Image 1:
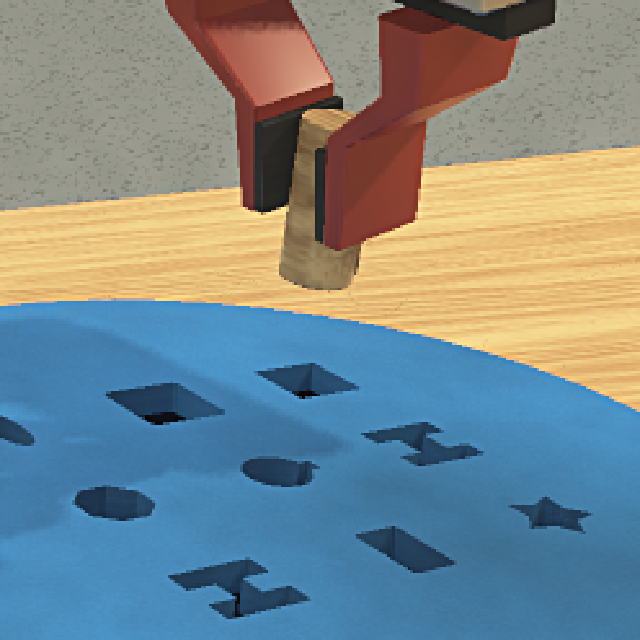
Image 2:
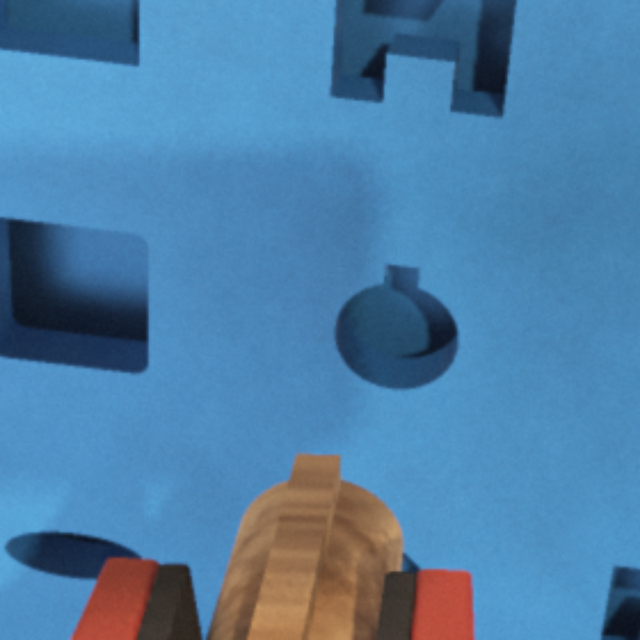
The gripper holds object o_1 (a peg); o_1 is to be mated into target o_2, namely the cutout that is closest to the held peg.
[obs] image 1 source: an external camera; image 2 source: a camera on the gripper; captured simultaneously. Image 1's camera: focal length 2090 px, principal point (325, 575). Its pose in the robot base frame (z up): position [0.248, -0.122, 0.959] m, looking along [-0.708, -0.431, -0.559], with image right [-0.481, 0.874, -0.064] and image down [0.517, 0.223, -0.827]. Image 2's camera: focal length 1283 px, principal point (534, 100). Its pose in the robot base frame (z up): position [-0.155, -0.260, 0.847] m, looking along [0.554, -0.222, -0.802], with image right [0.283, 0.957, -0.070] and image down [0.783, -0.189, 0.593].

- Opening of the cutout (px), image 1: (277, 471)
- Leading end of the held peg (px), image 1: (314, 277)
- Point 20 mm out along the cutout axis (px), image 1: (289, 377)
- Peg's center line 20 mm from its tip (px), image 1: (331, 177)
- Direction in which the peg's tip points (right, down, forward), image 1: [-0.15, 0.88, 0.45]
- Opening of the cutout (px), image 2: (396, 337)
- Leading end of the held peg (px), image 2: (321, 540)
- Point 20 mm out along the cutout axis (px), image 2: (369, 443)
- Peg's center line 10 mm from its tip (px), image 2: (303, 627)
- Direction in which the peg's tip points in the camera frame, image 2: [0.00, -0.39, 0.92]
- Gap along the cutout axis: 39.5 mm
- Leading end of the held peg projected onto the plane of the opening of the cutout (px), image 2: (388, 304)
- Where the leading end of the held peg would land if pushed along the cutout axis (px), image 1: (290, 465)
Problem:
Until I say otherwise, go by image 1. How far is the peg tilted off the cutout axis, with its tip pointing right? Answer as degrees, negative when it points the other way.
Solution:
-2
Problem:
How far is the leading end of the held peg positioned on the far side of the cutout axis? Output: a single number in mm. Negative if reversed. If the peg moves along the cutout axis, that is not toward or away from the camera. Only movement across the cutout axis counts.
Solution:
3.9
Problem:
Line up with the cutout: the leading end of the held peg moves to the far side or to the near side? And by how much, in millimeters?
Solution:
3.9 mm to the near side
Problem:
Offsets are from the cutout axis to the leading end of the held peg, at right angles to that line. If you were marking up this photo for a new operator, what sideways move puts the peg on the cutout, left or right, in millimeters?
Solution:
Left, 2.5 mm
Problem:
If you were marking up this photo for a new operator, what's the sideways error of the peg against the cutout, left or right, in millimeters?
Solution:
Right, 2.5 mm
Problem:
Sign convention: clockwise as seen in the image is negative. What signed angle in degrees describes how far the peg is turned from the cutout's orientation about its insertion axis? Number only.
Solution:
4
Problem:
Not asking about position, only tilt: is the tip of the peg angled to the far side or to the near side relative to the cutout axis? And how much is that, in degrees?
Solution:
2 degrees to the far side
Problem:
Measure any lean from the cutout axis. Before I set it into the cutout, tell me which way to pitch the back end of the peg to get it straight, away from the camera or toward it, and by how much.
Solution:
Away from the camera by 2°
